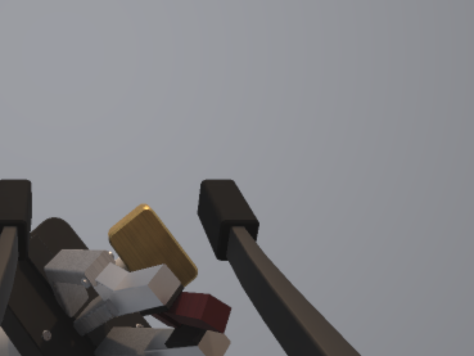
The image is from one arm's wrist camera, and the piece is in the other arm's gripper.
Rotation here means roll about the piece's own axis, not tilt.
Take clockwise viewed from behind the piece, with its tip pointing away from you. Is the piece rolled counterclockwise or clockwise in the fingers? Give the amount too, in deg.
19 degrees clockwise

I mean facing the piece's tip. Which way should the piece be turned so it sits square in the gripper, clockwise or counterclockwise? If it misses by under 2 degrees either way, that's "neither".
clockwise
